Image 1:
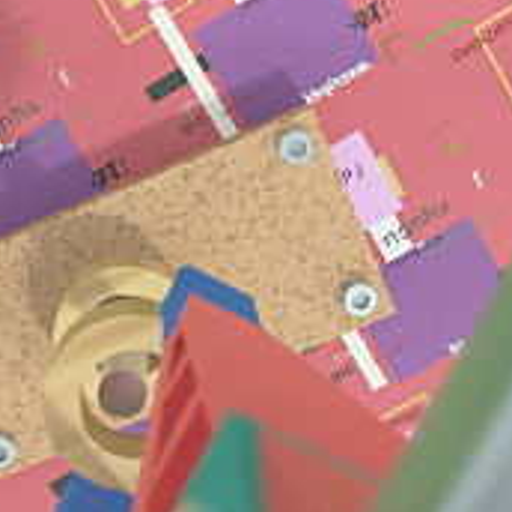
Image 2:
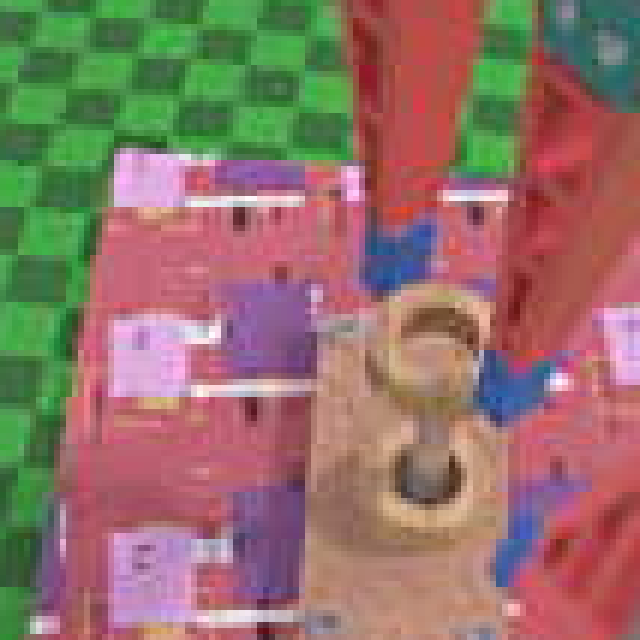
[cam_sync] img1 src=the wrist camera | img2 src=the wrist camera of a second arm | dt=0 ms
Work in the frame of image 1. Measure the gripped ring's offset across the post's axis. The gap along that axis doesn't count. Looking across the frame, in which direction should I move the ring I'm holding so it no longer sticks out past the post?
To the left.
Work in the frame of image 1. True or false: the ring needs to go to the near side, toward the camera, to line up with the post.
False
